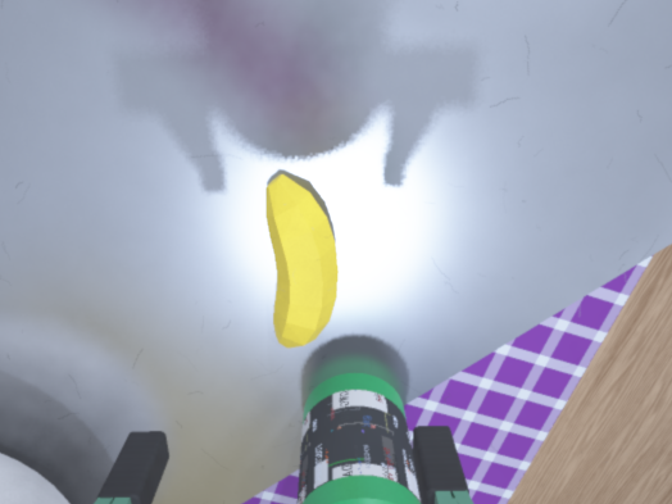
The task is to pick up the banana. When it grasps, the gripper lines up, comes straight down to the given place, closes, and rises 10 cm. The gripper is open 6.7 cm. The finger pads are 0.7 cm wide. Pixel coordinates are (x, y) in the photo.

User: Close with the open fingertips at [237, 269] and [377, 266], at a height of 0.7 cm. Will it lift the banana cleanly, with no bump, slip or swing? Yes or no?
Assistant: Yes
